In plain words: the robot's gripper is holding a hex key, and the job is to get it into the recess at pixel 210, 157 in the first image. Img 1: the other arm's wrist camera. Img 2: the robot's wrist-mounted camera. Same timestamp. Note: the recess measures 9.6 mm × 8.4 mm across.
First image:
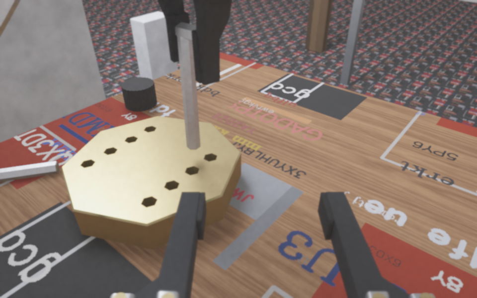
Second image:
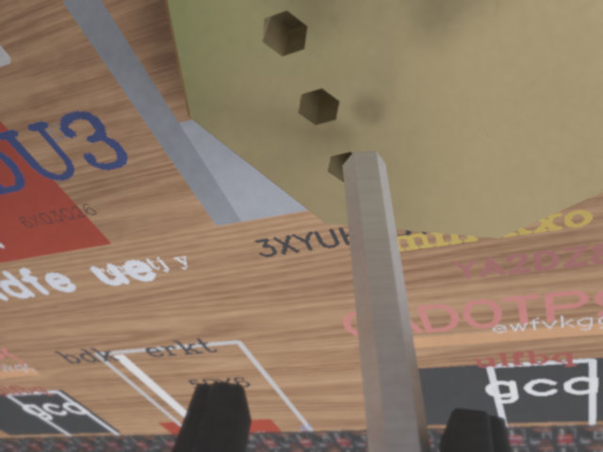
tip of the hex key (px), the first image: (193, 147)
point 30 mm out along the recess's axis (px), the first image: (207, 117)
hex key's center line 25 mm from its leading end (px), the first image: (190, 110)
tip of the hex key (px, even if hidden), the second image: (363, 162)
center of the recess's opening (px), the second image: (346, 167)
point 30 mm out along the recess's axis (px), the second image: (335, 268)
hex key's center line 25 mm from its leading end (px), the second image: (376, 262)
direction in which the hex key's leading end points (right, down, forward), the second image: [-0.02, -0.79, 0.62]
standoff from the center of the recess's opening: 9 mm
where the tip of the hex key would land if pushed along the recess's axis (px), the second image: (365, 135)
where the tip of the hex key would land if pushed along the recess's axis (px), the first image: (194, 158)
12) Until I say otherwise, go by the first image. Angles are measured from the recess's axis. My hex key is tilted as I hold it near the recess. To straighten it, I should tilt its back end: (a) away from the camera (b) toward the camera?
b
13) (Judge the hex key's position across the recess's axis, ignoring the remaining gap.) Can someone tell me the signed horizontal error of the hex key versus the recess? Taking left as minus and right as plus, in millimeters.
-10 mm
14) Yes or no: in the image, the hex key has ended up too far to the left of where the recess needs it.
Yes
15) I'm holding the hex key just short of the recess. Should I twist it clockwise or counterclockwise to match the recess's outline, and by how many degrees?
Counterclockwise, 22 degrees.
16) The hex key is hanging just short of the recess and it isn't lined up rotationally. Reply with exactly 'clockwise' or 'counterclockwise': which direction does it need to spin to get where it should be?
counterclockwise
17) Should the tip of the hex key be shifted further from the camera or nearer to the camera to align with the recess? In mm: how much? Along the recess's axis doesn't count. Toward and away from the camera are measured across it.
0 mm
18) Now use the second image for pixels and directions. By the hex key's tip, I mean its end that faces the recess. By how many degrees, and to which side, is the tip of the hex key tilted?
8° to the left
